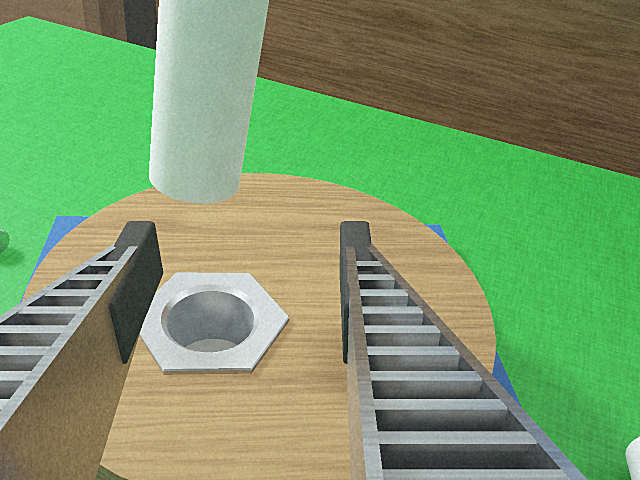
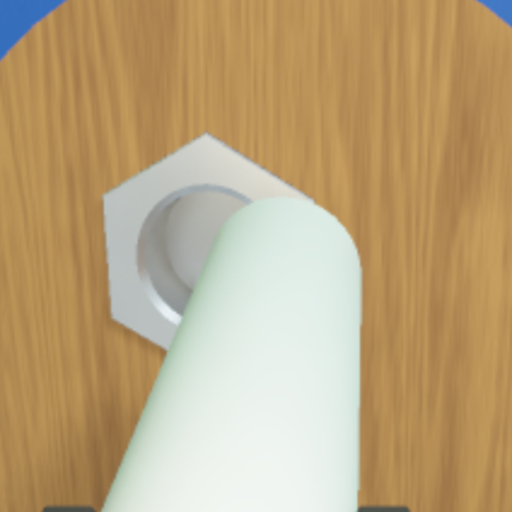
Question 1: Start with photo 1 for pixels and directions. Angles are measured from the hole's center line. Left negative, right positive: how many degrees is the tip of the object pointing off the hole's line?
-7°

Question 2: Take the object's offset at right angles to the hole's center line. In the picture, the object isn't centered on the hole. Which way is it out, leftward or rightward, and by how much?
Leftward, 3.8 mm

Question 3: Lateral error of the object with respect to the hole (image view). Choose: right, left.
Left

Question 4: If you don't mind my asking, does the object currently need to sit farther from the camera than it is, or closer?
closer

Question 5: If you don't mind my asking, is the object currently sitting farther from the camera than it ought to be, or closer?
farther

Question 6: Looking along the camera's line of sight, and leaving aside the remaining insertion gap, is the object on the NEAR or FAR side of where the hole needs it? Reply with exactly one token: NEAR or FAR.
FAR
